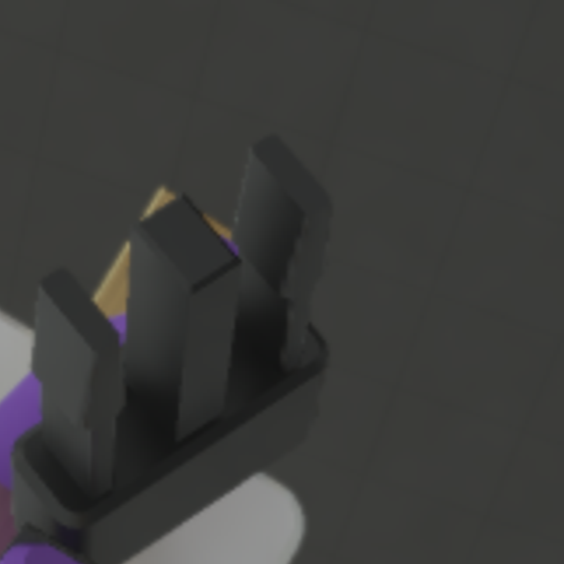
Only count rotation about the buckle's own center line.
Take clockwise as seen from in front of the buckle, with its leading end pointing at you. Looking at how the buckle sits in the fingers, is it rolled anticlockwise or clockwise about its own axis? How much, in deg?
26 deg clockwise
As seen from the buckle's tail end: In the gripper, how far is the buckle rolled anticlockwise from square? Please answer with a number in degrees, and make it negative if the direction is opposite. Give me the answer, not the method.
+26
